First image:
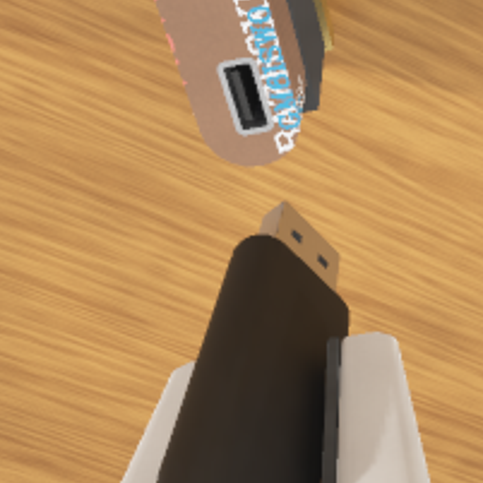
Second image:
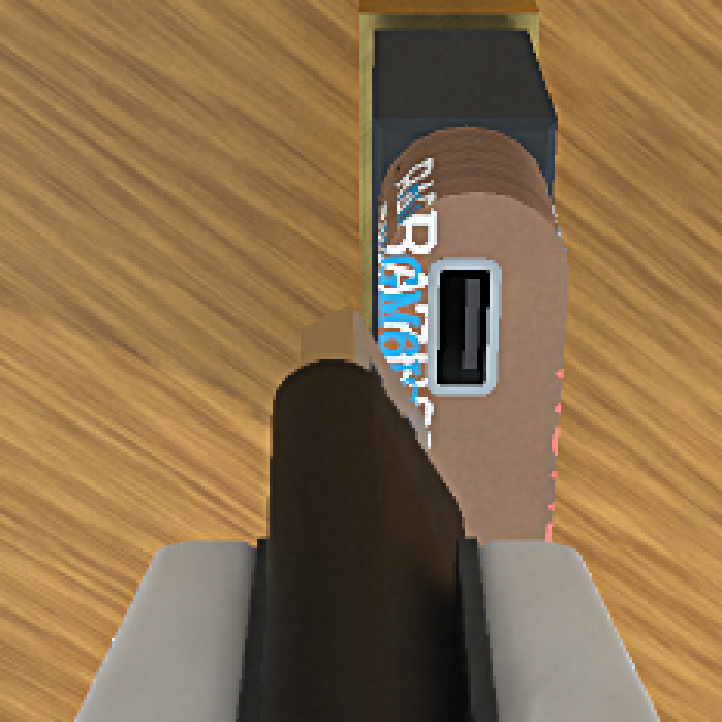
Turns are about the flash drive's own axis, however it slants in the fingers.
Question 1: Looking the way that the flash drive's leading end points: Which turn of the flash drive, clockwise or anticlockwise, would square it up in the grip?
Clockwise
